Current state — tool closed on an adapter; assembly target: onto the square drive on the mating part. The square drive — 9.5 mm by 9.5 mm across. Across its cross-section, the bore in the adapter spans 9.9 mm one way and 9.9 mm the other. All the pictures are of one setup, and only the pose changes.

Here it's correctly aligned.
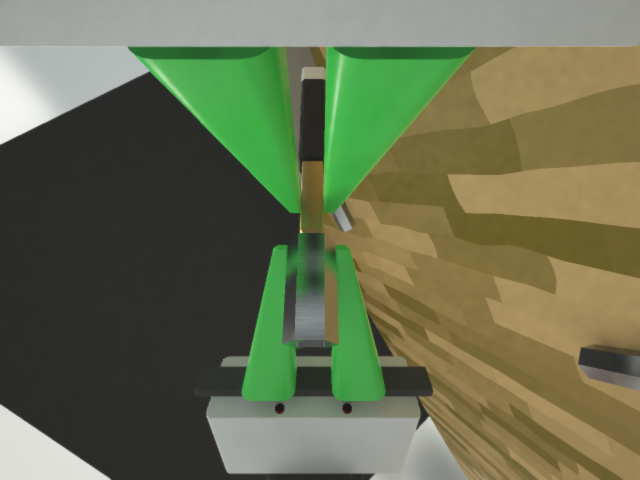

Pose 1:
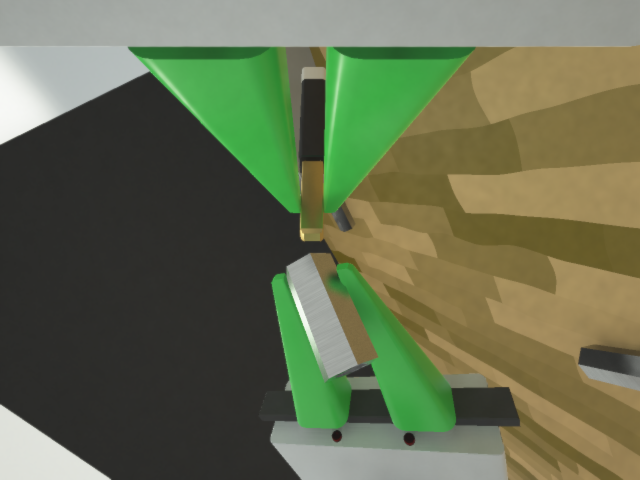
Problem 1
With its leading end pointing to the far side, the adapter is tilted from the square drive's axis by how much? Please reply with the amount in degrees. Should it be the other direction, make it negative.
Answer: 3
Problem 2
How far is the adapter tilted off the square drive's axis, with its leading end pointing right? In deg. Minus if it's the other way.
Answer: -22
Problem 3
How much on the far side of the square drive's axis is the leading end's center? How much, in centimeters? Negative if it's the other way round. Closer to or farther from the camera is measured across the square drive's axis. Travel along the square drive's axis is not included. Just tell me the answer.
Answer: -0.34

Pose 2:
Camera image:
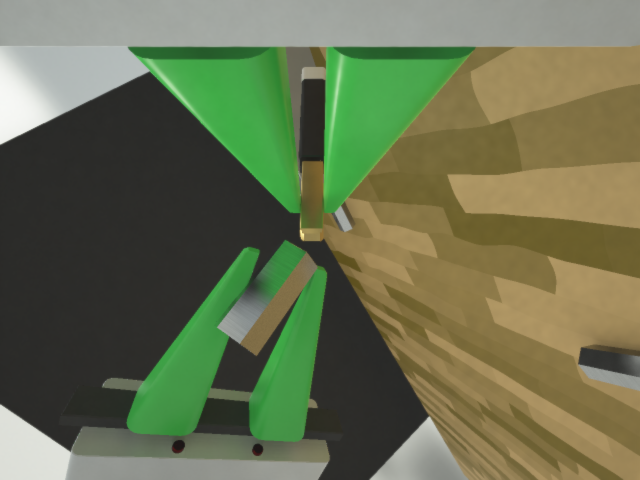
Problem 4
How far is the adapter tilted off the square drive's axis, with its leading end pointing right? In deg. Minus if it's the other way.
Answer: 32
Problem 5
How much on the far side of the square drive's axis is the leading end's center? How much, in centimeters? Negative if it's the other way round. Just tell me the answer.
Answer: 0.30

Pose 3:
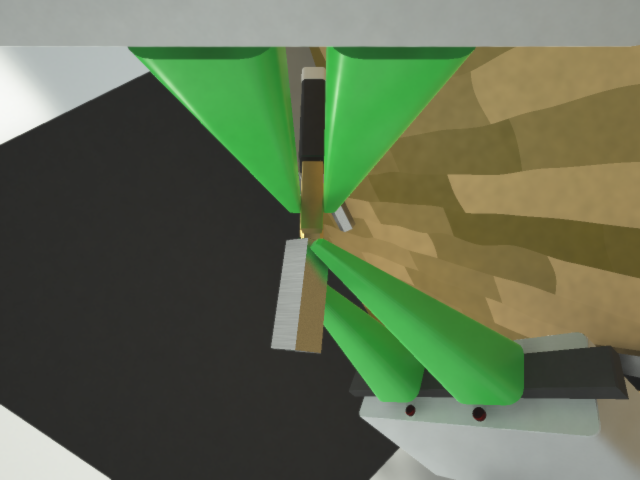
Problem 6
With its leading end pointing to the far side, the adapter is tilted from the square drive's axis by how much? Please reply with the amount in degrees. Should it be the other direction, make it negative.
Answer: -7
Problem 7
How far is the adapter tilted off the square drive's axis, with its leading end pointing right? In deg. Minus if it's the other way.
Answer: 5
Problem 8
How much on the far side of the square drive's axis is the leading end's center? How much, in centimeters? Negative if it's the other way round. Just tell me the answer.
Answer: -0.07

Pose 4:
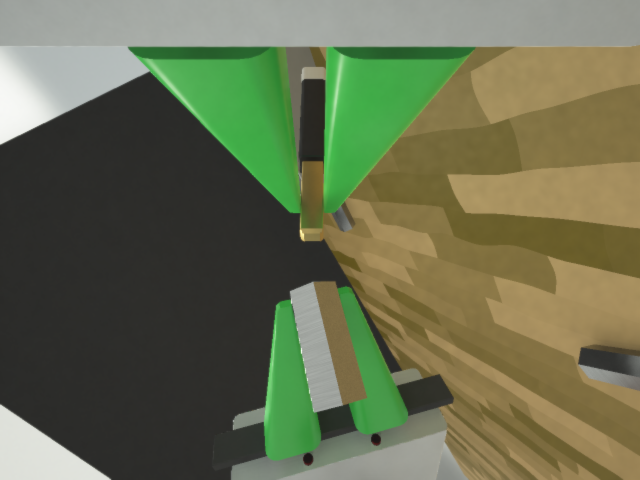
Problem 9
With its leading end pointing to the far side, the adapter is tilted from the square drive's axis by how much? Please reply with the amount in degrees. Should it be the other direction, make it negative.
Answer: 0
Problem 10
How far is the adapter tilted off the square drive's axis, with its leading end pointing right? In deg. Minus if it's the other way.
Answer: -13
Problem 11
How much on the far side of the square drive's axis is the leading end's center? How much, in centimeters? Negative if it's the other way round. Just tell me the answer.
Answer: 0.16

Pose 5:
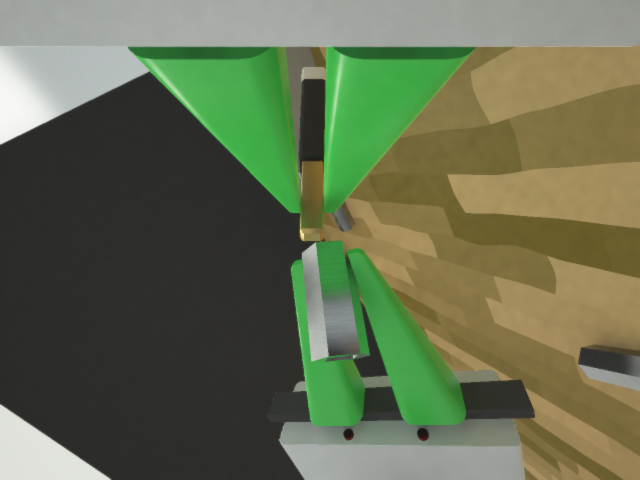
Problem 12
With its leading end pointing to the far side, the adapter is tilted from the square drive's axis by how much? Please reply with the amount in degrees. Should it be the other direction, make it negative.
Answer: 0
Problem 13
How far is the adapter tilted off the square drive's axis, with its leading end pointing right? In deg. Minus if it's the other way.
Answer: -6
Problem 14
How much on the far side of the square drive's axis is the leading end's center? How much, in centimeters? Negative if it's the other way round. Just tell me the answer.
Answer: -0.27

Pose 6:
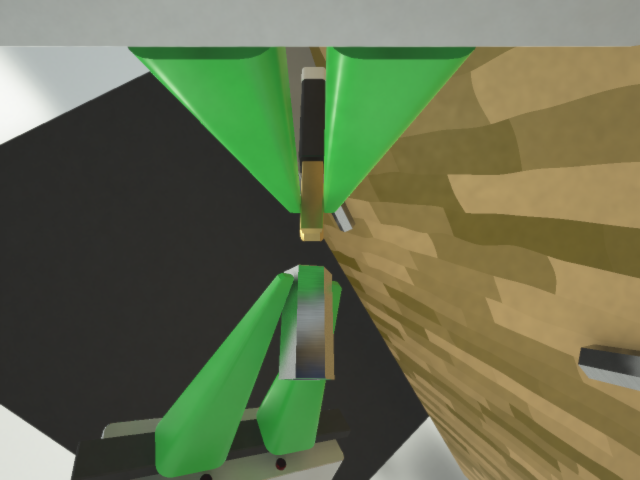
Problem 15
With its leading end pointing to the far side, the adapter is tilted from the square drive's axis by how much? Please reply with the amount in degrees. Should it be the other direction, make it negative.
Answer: -2
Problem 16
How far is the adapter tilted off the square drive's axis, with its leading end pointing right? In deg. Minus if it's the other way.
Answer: 0
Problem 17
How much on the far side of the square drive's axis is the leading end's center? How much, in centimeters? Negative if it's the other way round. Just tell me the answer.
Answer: 0.62

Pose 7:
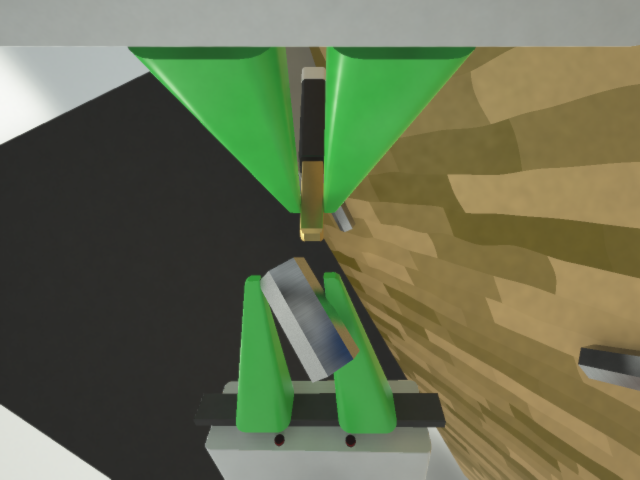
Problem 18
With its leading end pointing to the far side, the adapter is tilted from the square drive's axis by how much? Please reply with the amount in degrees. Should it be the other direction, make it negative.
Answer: -10
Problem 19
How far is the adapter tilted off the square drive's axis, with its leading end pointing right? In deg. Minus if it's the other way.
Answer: -32
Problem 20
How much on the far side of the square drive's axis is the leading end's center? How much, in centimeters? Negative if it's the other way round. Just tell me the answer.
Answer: -0.25
